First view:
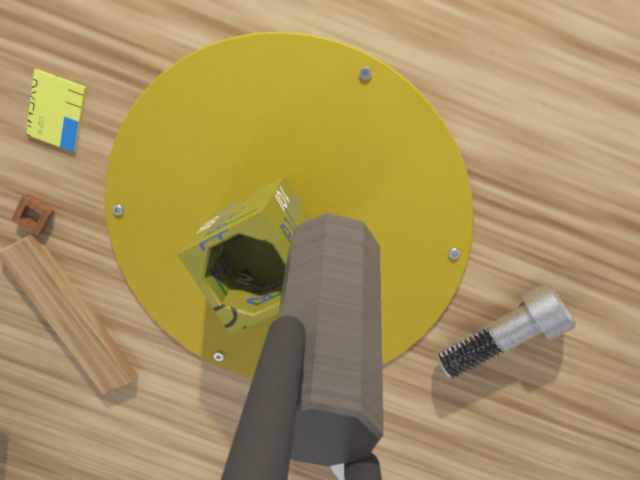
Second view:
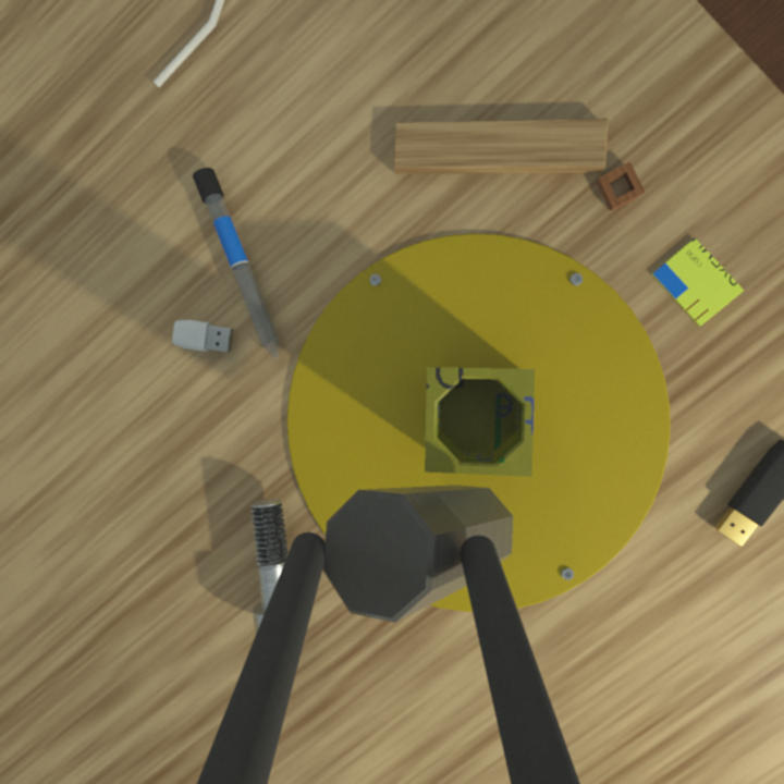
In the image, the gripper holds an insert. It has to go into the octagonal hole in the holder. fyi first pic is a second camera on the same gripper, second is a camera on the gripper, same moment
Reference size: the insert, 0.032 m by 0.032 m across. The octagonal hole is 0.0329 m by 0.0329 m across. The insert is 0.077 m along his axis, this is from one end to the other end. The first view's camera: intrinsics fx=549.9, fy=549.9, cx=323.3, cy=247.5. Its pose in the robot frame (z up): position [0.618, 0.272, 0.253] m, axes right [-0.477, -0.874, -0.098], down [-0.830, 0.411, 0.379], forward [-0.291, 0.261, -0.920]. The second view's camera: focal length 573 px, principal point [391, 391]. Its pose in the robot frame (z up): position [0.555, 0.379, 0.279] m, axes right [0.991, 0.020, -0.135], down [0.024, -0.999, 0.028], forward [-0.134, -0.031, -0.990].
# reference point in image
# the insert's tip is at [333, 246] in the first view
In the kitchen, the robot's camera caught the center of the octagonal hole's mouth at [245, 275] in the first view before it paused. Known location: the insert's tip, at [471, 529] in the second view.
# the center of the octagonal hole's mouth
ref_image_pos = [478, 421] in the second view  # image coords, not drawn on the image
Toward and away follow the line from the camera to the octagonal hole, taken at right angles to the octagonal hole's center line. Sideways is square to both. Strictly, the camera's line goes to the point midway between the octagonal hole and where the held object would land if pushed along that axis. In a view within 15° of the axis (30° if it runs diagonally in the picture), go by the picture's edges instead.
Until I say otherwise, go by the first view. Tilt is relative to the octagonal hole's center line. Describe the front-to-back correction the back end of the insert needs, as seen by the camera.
Leaning toward the camera
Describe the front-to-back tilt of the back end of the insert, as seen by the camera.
Leaning away from the camera
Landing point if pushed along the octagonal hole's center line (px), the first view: [335, 238]
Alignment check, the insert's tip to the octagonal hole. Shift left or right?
Left
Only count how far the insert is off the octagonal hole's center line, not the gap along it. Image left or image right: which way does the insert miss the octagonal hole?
Image right
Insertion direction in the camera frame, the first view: [0.10, -0.38, 0.92]
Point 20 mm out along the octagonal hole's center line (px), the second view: [479, 425]
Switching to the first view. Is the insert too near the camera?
Yes
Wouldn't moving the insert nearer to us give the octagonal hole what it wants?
No
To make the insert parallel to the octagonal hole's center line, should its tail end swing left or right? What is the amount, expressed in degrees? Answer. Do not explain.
9° left
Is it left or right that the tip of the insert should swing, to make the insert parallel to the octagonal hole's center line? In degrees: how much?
9° right
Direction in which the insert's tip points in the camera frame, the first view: [0.06, -0.68, 0.73]
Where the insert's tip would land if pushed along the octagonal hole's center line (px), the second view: [471, 523]
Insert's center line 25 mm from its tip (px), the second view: [447, 535]
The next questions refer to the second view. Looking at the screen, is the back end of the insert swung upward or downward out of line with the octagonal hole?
upward
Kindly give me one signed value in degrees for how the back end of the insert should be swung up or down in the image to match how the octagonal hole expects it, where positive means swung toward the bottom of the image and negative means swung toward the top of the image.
+9°
